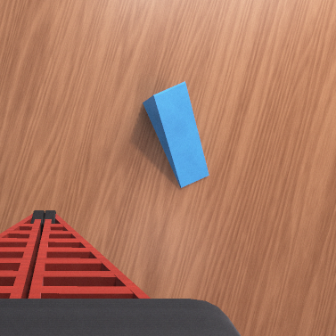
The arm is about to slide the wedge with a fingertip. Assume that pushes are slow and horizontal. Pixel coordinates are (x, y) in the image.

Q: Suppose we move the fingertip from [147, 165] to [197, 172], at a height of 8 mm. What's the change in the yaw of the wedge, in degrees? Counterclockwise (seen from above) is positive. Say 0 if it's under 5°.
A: 22
